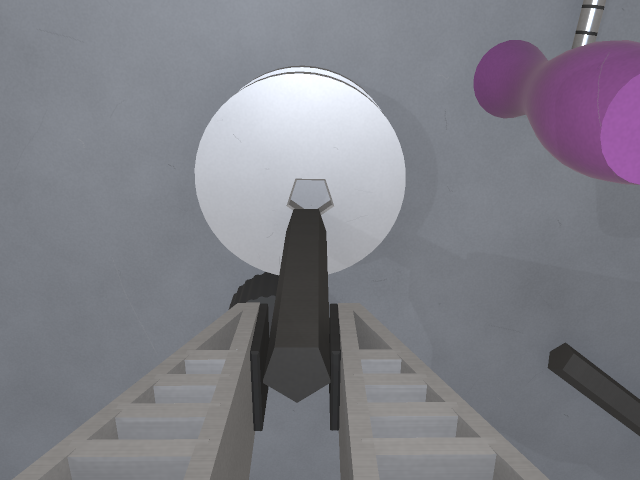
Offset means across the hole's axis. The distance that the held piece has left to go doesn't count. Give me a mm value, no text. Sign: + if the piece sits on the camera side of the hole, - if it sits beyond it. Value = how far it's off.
-8.5
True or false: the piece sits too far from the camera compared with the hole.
True
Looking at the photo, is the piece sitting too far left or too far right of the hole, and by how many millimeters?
Too far left, 0.8 mm
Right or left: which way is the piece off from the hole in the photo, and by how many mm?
Left, 0.8 mm
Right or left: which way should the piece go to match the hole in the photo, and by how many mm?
Right, 0.8 mm
